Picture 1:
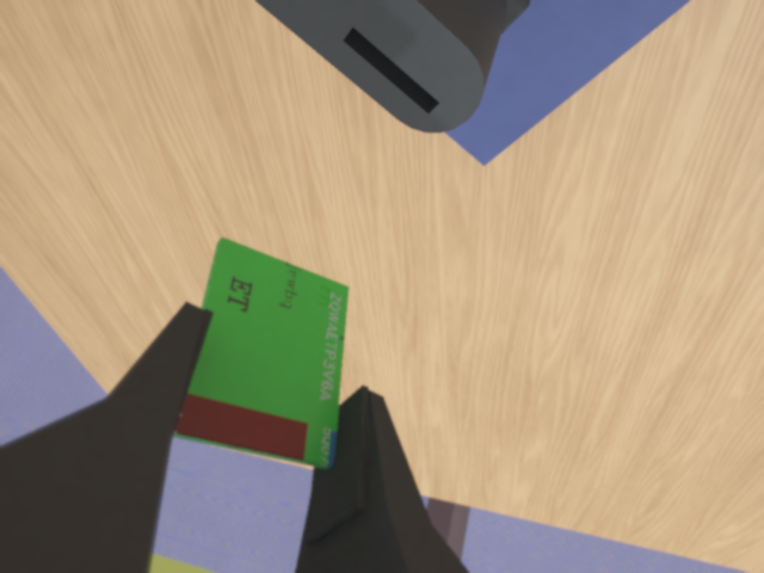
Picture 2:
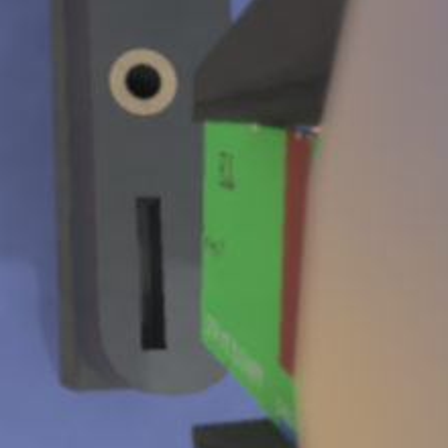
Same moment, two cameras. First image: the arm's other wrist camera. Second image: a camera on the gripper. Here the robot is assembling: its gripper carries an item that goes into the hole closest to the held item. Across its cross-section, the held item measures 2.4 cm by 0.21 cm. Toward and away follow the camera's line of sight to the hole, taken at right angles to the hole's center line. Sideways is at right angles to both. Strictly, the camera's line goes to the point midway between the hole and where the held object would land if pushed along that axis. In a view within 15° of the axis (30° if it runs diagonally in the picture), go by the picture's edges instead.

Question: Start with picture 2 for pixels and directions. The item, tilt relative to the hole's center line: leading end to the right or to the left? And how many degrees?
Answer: 1 degree left
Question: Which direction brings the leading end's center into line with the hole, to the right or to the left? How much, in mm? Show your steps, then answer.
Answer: Leading end at (212, 230), hole at (150, 272)
Gap along the axis ≈ 61.5 mm
Pushed straight in, it lands at (126, 273)
Its miss has a component of 24.8 px to the left
Scale that way ≈ 5.81 px/mm
Offset = 24.8 / 5.81 = 4.3 mm
Answer: 4.3 mm right
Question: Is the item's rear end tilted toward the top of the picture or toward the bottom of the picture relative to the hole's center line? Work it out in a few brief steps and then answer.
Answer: Leading end at (212, 230)
20 mm back along its center line: (269, 265)
If it were straight, that would be at (267, 202)
The difference has a component of 62.1 px toward the bottom of the picture
At about 11.46 px/mm, that's 62.1 / 11.46 = 5.4 mm
Its rear end leans asin(5.4 / 20) = 16° that way, so its leading end points toward the top of the picture
Answer: down
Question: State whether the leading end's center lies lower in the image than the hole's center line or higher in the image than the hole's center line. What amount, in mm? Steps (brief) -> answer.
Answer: Leading end at (212, 230), hole at (150, 272)
Gap along the axis ≈ 61.5 mm
Pushed straight in, it lands at (126, 273)
Its miss has a component of 1.4 px toward the bottom of the picture
Scale that way ≈ 5.88 px/mm
Offset = 1.4 / 5.88 = 0.2 mm
Answer: 0.2 mm lower
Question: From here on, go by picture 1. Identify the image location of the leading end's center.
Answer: (286, 264)
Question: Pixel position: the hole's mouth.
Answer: (392, 72)
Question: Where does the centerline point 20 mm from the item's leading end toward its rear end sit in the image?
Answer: (269, 373)
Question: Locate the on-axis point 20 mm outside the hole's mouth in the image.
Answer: (368, 118)
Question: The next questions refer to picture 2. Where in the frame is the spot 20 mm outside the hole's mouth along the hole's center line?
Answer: (174, 262)
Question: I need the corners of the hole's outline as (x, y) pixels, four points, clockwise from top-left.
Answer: (135, 196), (160, 196), (166, 350), (141, 351)
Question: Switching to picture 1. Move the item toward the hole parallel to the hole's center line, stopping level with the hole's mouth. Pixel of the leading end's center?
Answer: (382, 84)
